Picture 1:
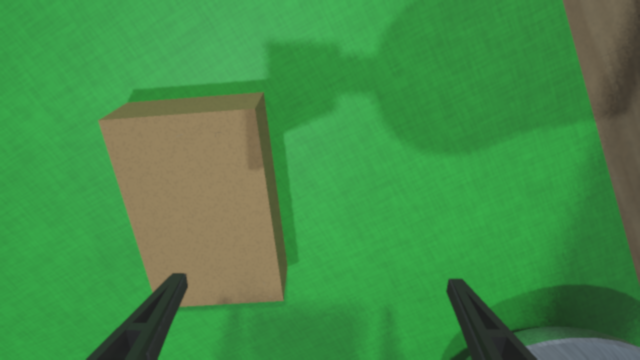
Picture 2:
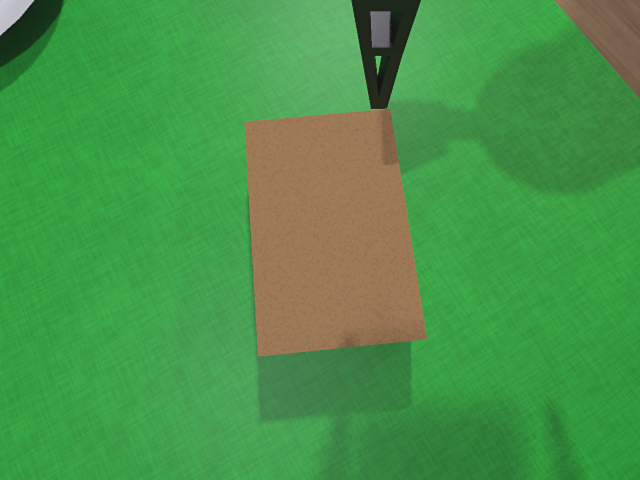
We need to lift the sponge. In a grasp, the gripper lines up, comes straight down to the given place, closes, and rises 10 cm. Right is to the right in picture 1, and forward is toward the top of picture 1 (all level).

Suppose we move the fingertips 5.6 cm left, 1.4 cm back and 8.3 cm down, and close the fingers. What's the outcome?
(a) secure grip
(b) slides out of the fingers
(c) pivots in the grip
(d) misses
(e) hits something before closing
a

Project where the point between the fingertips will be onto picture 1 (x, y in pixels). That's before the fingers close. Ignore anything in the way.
(209, 198)

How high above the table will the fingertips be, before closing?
0.8 cm
